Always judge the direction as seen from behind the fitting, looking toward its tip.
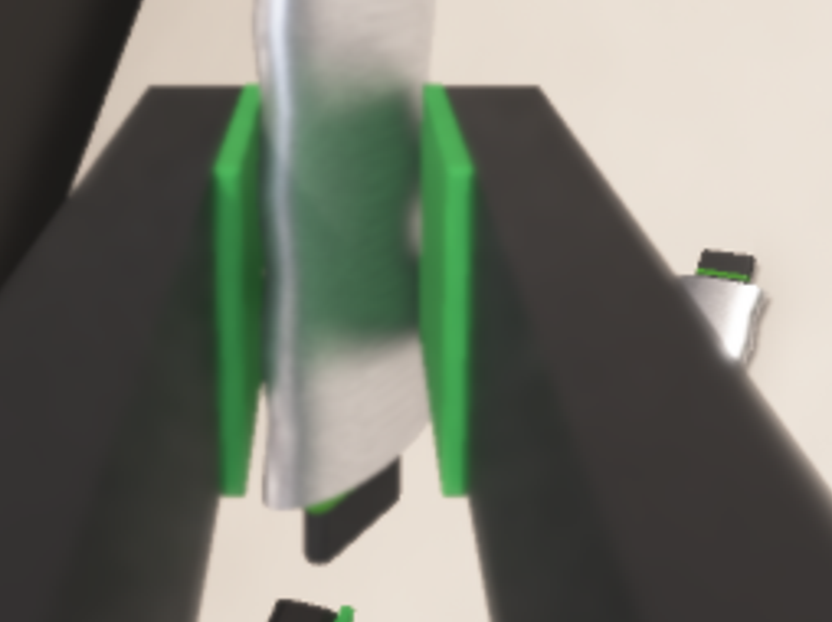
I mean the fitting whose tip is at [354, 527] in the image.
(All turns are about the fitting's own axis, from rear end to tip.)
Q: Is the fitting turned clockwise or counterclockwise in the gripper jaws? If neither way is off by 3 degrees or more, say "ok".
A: Clockwise
